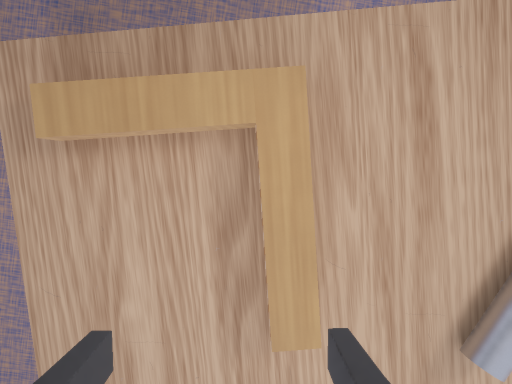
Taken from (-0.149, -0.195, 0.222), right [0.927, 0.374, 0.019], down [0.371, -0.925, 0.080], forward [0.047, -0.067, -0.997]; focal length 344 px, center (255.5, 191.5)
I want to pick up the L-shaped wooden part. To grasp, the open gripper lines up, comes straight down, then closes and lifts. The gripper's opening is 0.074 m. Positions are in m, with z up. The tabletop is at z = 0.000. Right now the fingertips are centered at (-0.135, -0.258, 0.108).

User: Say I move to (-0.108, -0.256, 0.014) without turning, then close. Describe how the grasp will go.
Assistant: It's held firmly, and lifts cleanly.
